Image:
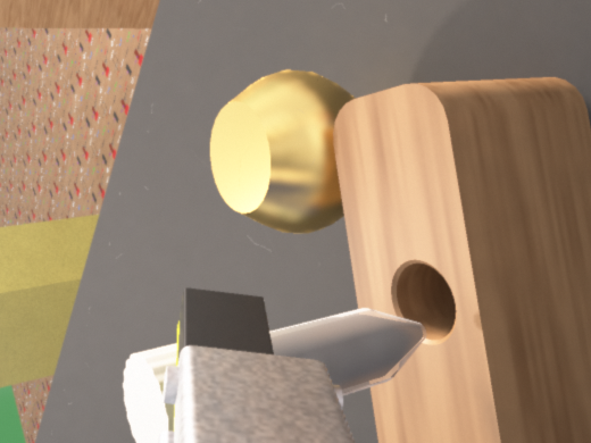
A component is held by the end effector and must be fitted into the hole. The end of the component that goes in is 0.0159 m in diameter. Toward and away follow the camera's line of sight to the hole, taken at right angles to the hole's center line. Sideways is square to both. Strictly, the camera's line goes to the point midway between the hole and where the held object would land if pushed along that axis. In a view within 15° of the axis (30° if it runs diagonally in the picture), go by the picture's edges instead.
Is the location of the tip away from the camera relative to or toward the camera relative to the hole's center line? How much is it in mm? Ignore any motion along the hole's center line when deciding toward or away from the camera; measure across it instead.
5 mm toward
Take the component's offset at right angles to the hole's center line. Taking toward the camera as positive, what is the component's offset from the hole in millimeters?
5 mm
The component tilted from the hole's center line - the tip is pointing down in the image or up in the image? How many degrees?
0°
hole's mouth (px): [422, 301]
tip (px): [419, 331]
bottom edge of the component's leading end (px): [422, 340]
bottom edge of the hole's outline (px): [435, 340]
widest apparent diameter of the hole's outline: 80 px
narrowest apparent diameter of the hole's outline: 55 px
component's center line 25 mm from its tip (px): [334, 355]
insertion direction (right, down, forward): [0.88, -0.08, 0.47]
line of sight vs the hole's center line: 46°
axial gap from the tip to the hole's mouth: 9 mm
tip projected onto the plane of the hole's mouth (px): [446, 323]
